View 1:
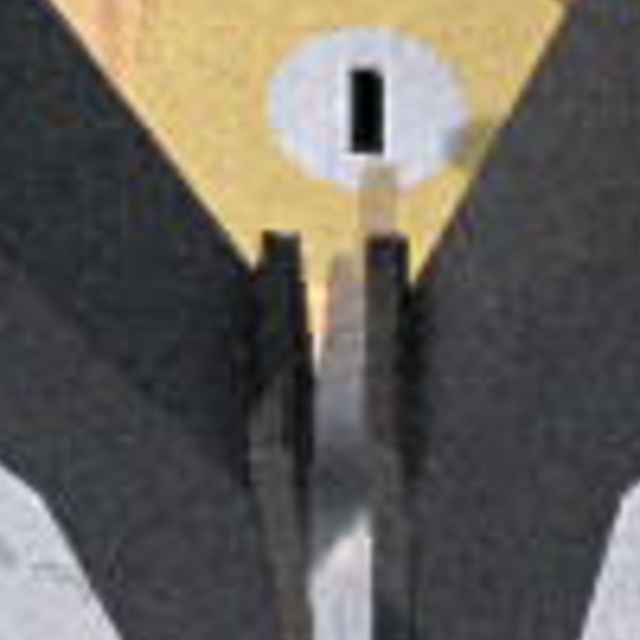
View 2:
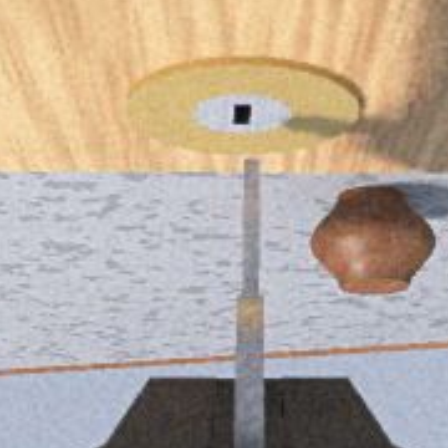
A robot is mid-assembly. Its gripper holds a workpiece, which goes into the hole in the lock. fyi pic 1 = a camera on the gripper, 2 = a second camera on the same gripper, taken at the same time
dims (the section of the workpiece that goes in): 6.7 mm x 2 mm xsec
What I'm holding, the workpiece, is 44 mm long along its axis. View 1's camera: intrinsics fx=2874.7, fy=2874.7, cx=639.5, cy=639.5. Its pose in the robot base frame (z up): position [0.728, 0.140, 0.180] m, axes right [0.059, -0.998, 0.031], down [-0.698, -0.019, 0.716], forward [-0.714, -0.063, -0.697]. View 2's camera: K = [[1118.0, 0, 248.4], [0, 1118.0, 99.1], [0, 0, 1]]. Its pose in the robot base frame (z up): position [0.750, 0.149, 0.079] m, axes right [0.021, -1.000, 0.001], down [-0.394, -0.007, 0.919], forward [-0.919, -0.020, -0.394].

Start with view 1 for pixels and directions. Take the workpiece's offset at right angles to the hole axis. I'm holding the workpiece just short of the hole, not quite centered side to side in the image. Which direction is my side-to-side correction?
Leftward.

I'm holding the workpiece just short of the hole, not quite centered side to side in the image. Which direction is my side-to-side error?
Rightward.
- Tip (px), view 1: (382, 177)
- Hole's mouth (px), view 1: (365, 110)
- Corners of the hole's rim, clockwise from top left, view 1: (347, 65), (382, 66), (382, 155), (348, 154)
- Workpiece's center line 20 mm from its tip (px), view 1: (366, 387)
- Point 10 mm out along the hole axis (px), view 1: (359, 205)
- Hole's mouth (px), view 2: (242, 114)
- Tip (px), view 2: (252, 161)
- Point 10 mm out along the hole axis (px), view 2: (242, 188)
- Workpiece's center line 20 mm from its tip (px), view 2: (250, 319)
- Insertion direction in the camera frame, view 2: [0.00, -0.92, 0.39]
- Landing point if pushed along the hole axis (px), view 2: (252, 116)
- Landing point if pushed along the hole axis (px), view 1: (385, 120)

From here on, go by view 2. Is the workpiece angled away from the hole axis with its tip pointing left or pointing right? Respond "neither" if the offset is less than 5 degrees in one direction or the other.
neither
